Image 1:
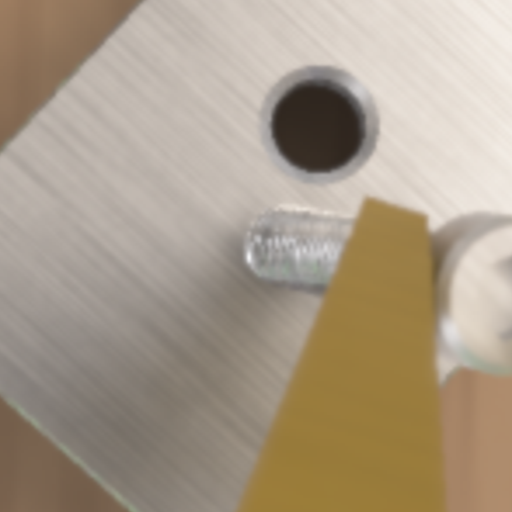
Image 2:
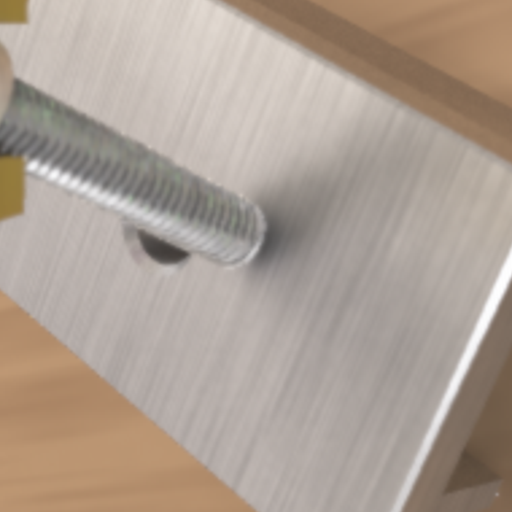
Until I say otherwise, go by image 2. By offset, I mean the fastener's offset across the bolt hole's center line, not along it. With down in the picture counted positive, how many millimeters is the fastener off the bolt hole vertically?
1.2 mm
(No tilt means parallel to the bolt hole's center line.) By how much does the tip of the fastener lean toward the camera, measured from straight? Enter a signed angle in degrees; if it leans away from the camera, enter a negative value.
-4°
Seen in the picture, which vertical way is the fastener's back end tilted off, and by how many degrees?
Up, 20°
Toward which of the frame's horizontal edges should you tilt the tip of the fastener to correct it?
Toward the top edge
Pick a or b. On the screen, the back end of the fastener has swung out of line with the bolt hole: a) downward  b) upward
b
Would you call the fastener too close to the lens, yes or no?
Yes
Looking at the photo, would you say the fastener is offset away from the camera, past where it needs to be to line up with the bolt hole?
No
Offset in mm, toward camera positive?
9.3 mm
